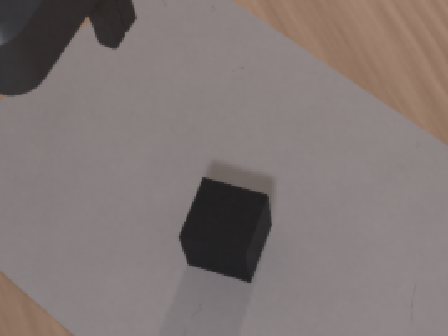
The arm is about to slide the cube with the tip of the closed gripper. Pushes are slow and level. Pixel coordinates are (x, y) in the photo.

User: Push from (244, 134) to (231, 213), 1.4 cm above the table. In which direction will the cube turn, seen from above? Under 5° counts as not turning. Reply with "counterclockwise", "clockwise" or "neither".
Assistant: neither
